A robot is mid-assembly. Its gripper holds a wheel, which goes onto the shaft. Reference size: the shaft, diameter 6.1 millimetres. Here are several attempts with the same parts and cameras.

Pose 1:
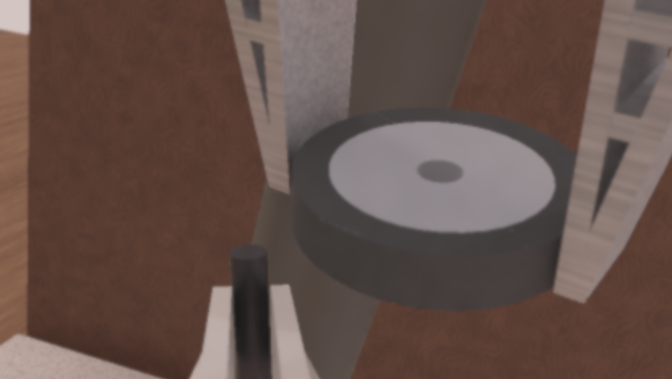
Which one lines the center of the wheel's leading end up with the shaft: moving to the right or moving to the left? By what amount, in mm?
Left, 29.8 mm
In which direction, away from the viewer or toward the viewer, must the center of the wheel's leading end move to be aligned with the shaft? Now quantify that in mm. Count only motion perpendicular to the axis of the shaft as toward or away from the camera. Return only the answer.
Away, 1.0 mm
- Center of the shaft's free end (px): (248, 251)
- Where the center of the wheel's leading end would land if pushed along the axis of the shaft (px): (433, 251)
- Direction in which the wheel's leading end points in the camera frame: [0.00, 0.83, 0.56]

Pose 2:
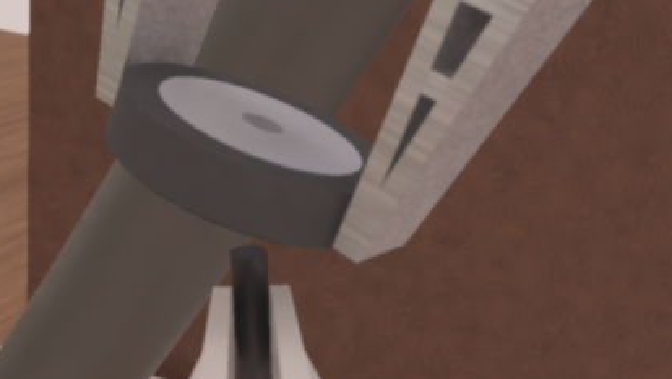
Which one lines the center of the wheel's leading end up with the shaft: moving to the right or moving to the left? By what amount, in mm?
Right, 0.3 mm
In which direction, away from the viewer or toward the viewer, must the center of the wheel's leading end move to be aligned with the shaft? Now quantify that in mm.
Toward, 3.2 mm
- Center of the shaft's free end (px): (248, 251)
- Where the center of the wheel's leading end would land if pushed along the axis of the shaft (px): (245, 244)
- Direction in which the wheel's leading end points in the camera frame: [-0.36, 0.85, 0.38]

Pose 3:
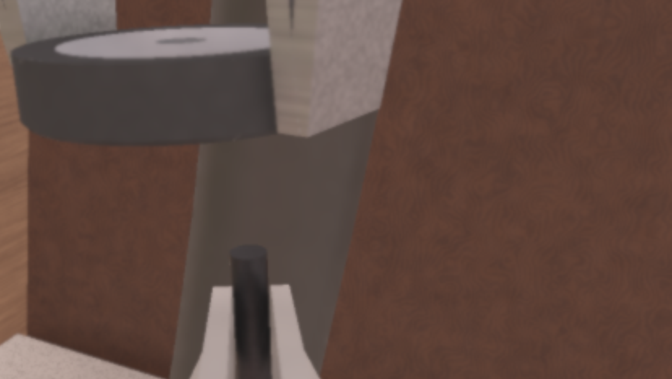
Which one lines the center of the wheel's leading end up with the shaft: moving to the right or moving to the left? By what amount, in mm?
Right, 7.8 mm
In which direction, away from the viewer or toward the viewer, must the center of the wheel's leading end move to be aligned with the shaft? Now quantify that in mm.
Away, 8.6 mm
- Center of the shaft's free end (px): (248, 251)
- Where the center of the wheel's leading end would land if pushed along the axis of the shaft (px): (199, 276)
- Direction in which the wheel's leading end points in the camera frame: [0.04, 0.94, 0.33]

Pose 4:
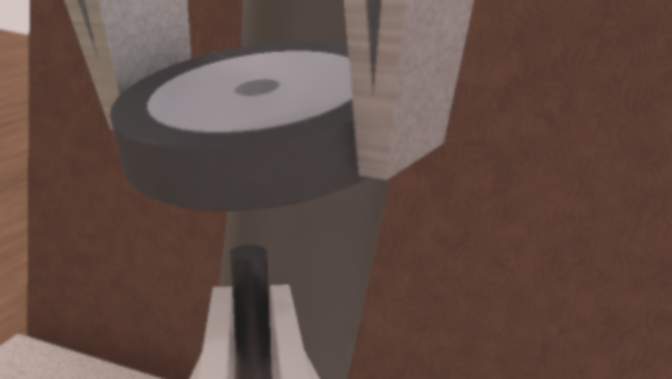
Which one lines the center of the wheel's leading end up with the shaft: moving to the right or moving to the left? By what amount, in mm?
Left, 3.7 mm
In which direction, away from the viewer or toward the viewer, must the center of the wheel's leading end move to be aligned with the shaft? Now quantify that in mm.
Toward, 2.3 mm
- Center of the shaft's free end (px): (248, 251)
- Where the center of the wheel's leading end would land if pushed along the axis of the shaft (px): (270, 245)
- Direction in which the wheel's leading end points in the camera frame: [0.13, 0.86, 0.49]

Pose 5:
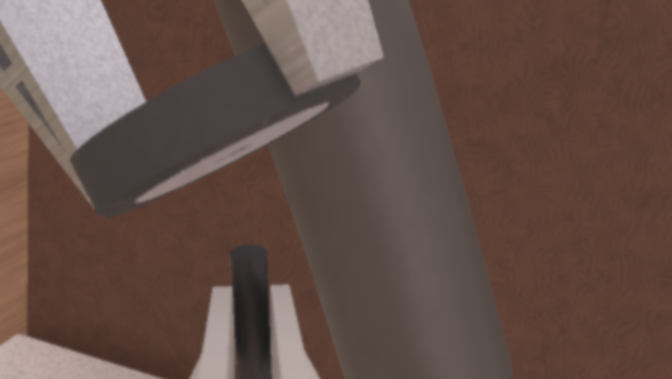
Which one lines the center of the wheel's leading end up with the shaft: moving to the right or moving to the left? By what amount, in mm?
Right, 1.5 mm
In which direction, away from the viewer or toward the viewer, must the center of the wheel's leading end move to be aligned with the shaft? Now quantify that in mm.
Away, 0.3 mm
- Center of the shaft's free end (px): (248, 251)
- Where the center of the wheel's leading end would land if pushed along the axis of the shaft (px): (238, 252)
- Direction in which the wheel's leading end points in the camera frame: [0.45, 0.89, 0.06]

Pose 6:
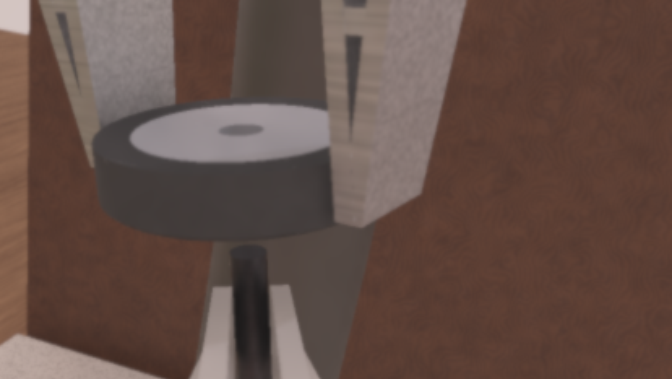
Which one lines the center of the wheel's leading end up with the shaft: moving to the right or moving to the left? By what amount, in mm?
0.0 mm
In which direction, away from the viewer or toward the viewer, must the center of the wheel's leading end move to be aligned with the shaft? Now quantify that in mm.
0.0 mm
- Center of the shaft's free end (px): (248, 251)
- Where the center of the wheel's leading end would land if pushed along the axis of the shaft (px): (248, 251)
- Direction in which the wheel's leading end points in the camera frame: [0.03, 0.93, 0.38]

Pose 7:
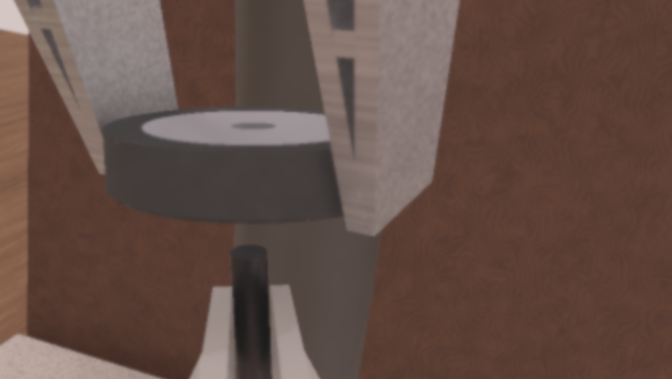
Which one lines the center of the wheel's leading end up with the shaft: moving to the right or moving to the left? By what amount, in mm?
Left, 1.4 mm
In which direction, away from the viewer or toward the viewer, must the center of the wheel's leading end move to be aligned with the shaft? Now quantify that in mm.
Away, 1.3 mm
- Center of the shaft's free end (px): (248, 251)
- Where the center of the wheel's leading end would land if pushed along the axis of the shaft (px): (257, 254)
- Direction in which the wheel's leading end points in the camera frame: [-0.01, 0.96, 0.28]

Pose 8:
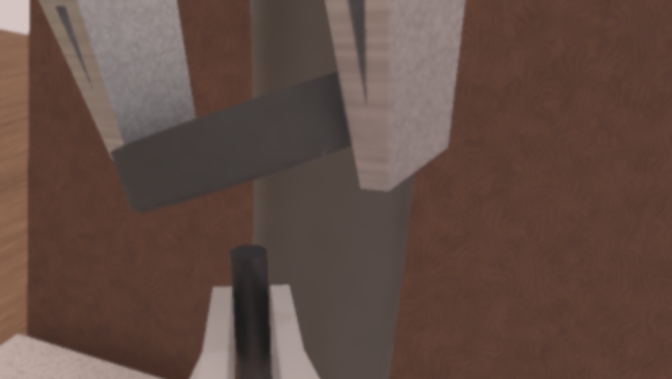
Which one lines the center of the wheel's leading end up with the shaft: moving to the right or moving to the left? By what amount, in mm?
Left, 4.8 mm
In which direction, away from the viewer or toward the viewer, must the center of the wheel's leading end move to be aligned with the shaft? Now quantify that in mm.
Away, 3.6 mm
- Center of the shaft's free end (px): (248, 251)
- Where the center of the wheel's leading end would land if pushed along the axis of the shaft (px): (278, 259)
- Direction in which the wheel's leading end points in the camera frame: [0.32, 0.94, 0.14]
